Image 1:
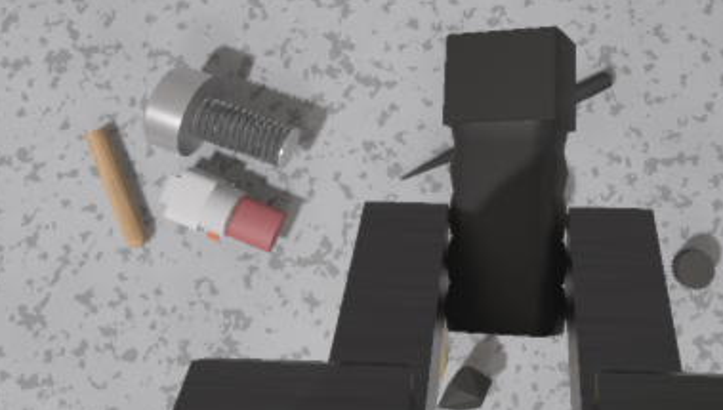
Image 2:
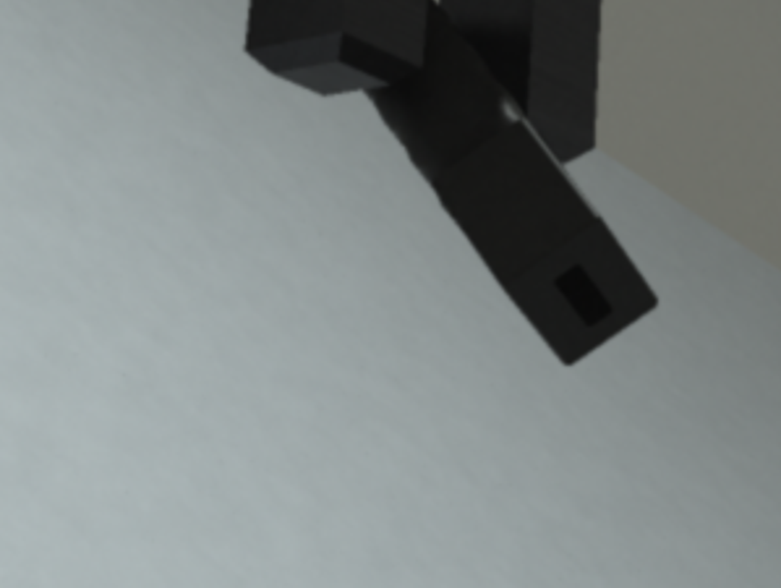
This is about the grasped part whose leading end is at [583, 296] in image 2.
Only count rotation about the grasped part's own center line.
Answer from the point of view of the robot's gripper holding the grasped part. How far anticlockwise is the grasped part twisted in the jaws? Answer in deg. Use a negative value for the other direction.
+19
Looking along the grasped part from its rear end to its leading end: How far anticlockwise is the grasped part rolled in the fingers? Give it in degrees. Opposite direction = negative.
+19
